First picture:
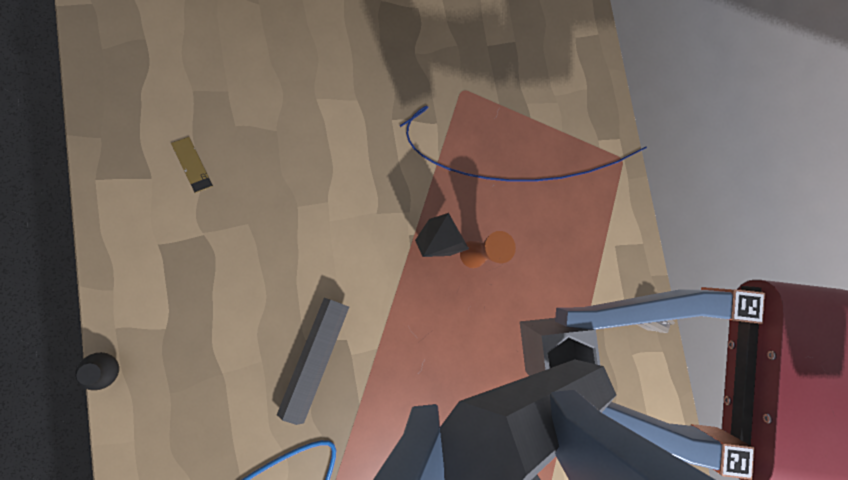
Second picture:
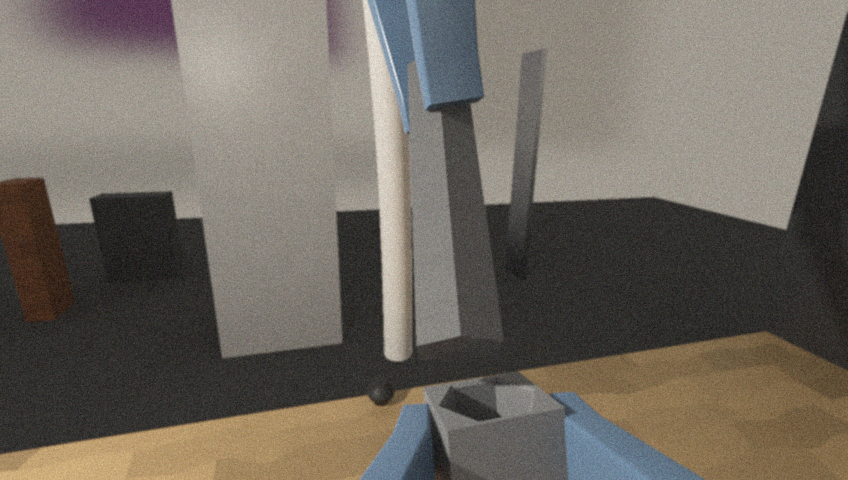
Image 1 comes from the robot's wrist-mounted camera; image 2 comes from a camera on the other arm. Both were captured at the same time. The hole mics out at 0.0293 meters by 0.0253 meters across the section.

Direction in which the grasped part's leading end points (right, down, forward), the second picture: [0.04, 0.86, -0.50]
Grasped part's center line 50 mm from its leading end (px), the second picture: (447, 212)
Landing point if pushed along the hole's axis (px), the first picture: (575, 378)
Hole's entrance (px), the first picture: (572, 364)
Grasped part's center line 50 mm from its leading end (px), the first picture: (557, 405)
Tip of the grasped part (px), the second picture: (459, 350)
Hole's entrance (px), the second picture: (487, 396)
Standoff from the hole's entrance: 16 mm
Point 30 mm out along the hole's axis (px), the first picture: (593, 378)
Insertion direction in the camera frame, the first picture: [0.02, 0.06, 1.00]
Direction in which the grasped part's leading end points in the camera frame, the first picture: [0.56, 0.14, 0.82]
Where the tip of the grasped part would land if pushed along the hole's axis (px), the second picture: (463, 402)
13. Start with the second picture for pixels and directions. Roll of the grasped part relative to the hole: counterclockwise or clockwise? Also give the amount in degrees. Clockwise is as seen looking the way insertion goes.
Counterclockwise, 16.5°
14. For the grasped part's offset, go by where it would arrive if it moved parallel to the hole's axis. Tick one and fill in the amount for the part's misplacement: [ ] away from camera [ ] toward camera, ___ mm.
Toward camera, 3 mm
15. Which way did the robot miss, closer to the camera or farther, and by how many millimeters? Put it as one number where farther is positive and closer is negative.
-3 mm
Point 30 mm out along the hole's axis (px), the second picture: (480, 300)
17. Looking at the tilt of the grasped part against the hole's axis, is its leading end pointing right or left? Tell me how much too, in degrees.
Right, 1.1°
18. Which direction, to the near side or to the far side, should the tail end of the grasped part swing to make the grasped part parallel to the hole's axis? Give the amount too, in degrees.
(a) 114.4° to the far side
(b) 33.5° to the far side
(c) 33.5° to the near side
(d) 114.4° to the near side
c
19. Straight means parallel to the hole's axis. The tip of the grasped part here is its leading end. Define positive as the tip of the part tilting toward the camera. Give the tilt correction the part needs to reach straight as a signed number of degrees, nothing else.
-33.5
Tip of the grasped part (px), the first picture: (586, 387)
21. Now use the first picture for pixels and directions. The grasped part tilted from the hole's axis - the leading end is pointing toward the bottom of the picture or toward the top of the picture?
Down
